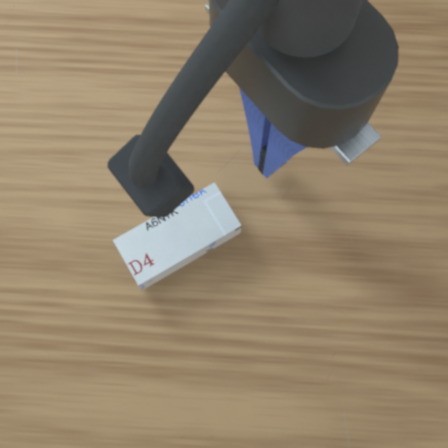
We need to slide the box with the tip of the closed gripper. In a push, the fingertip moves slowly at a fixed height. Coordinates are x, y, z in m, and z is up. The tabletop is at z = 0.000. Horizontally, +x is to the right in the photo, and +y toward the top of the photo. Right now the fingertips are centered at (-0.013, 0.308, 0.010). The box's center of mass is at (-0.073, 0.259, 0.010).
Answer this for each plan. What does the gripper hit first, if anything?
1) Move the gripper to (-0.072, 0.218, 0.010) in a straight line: The box
